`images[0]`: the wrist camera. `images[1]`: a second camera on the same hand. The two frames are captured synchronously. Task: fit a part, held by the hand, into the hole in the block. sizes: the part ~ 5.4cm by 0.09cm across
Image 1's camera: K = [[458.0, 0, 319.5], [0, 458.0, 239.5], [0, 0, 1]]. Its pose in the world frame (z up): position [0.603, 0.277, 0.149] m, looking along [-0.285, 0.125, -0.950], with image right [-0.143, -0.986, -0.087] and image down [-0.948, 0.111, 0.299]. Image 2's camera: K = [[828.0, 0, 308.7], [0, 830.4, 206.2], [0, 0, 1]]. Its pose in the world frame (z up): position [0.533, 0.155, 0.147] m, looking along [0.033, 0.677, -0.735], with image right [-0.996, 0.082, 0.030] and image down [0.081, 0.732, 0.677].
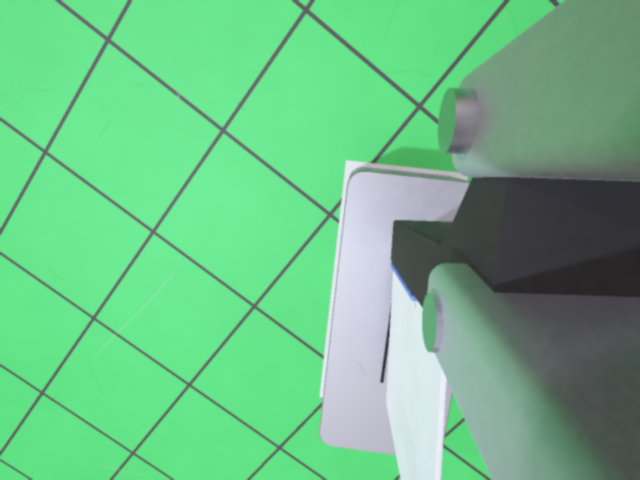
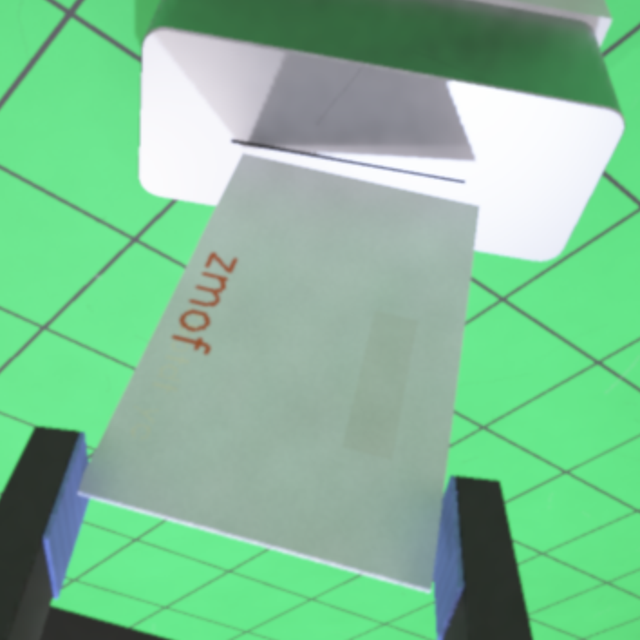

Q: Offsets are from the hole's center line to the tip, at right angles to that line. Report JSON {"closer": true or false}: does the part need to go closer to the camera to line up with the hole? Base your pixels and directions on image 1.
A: {"closer": true}

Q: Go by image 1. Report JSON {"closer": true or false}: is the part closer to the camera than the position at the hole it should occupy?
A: {"closer": false}

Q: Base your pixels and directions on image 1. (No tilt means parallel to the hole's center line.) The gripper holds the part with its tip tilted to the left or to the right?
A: The tip is tilted to the left.

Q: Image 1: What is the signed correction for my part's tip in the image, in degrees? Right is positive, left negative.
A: 2°

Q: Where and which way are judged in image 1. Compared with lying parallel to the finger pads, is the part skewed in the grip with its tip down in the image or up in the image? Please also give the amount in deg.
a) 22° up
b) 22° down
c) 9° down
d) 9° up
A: c

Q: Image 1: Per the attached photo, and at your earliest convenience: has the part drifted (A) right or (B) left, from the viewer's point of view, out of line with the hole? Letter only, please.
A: B

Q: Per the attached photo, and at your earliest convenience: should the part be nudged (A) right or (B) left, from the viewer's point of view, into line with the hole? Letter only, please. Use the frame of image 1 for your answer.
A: A

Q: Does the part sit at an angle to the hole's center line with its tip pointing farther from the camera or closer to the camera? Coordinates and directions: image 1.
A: farther

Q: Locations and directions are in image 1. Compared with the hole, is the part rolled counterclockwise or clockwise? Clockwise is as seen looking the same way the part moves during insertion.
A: counterclockwise

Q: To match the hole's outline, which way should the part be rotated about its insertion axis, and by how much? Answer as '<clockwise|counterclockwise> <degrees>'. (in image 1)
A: clockwise 4

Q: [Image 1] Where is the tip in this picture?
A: (391, 324)

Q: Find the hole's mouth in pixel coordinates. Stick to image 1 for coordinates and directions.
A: (391, 312)

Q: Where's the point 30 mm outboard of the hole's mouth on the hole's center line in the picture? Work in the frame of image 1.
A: (399, 347)

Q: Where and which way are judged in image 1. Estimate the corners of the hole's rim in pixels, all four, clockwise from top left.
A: (400, 239), (403, 239), (383, 380), (380, 380)

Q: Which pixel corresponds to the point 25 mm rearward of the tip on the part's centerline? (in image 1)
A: (399, 344)

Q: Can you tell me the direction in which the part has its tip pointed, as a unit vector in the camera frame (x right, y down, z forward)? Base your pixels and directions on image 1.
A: [0.07, -0.04, 1.00]

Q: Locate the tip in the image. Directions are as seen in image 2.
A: (359, 179)

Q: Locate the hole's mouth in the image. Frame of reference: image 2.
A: (348, 161)

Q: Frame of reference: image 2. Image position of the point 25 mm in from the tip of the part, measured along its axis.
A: (335, 256)

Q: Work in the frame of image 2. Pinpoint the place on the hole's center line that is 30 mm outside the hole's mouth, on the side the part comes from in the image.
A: (341, 255)

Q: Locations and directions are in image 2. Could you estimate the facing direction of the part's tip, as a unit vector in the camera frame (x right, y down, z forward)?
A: [0.23, -0.64, 0.74]

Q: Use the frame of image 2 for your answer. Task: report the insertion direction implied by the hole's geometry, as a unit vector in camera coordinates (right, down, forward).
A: [0.08, -0.66, 0.75]

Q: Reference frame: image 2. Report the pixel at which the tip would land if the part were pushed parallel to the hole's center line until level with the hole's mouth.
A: (360, 164)

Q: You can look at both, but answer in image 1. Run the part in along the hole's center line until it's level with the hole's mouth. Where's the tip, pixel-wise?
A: (390, 319)
